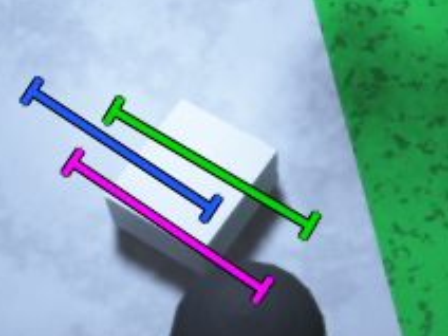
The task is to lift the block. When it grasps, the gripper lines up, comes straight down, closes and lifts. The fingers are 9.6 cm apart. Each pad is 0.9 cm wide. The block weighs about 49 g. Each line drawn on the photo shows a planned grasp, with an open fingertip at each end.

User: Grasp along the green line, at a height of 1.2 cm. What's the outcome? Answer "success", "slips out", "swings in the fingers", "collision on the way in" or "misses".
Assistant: success
